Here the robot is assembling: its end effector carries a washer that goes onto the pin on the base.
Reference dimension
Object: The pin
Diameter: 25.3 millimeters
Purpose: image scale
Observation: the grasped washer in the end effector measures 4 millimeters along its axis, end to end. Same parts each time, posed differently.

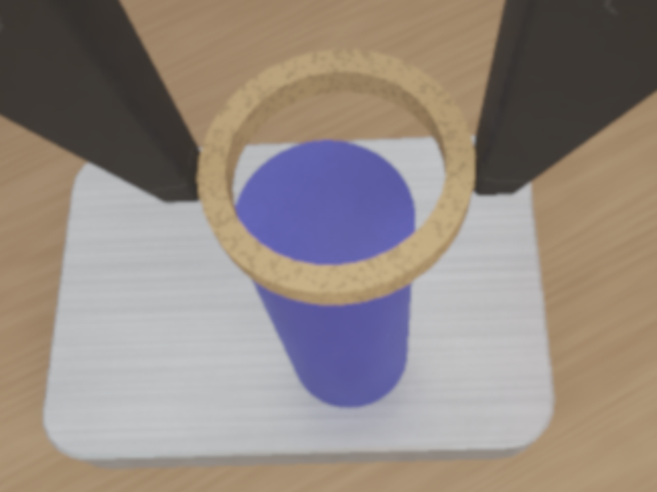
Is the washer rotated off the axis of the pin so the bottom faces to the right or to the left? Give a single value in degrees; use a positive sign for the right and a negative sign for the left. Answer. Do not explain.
1.8
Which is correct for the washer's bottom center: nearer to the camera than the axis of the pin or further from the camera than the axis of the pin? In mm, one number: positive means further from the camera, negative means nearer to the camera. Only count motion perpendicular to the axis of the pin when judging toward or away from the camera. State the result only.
-0.5

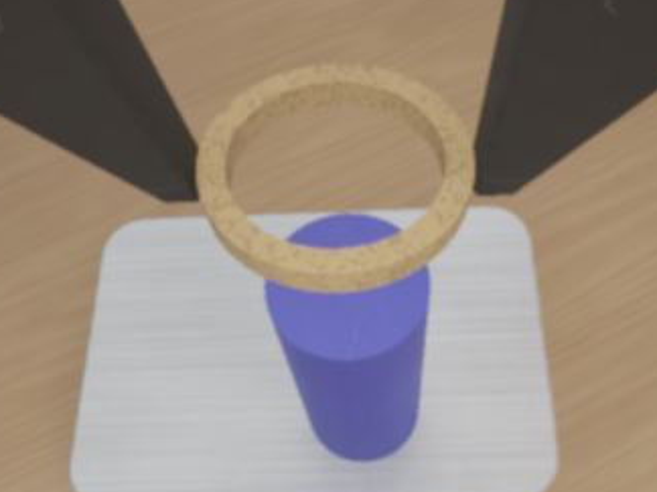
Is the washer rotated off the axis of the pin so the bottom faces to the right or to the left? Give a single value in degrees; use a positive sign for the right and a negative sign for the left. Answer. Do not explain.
-2.5
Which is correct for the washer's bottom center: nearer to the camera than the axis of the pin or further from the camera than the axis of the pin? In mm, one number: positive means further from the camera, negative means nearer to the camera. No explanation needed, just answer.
2.5

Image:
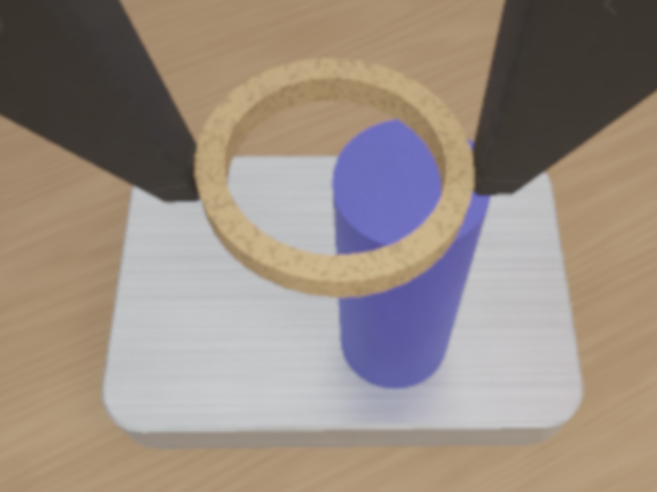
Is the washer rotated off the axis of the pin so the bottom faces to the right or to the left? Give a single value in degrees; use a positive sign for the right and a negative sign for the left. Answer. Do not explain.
-3.3
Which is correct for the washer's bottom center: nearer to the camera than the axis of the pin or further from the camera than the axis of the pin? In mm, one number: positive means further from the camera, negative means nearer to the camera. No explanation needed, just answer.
-15.0

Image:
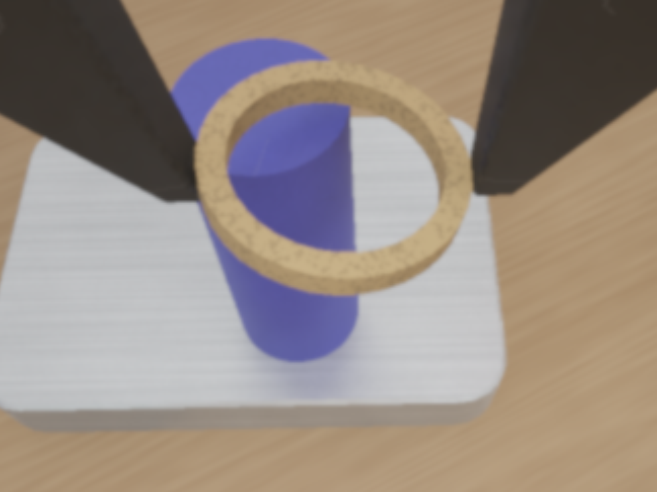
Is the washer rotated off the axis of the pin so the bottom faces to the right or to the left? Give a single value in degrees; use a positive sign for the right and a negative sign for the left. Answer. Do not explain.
-8.7
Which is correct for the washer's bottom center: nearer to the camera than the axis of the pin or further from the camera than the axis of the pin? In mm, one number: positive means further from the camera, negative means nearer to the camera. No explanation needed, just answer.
-17.4
